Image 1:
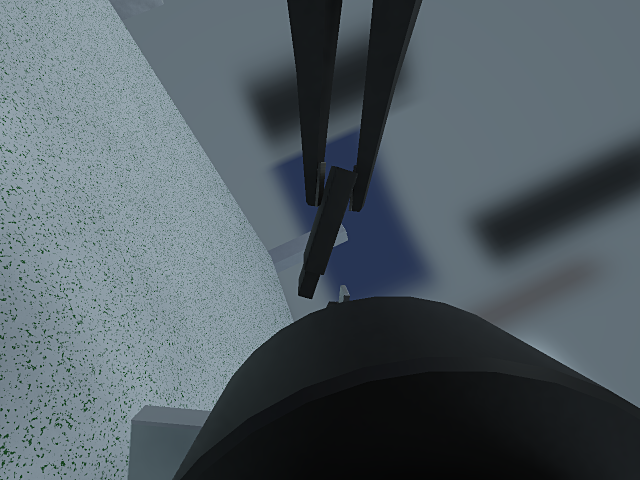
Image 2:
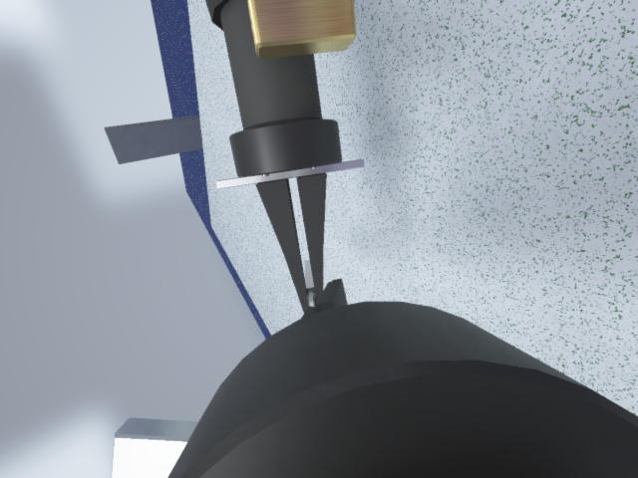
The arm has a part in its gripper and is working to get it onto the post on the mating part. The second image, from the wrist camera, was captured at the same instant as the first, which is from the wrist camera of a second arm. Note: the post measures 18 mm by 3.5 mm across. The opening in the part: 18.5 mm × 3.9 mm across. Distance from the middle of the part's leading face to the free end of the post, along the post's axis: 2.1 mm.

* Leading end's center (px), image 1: (304, 288)
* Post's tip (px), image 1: (345, 289)
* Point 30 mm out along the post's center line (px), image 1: (351, 239)
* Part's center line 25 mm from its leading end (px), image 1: (318, 246)
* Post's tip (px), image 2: (313, 312)
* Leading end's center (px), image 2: (340, 292)
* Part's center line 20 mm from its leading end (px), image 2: (337, 300)
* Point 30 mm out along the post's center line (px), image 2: (314, 330)
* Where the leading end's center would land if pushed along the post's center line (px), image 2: (339, 291)
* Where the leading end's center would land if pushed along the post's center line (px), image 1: (304, 292)
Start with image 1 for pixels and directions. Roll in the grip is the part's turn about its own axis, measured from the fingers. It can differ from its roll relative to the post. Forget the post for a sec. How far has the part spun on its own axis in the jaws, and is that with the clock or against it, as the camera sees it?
18 degrees against the clock
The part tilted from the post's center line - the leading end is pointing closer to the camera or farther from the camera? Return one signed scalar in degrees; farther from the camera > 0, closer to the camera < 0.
6
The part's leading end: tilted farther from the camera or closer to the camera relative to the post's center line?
Farther
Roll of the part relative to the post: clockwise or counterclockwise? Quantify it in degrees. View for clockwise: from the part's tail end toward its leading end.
2 degrees counterclockwise
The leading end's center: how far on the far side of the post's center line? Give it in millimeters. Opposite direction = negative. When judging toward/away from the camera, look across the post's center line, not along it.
-15
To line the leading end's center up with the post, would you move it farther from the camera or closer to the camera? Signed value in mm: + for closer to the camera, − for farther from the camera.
-15
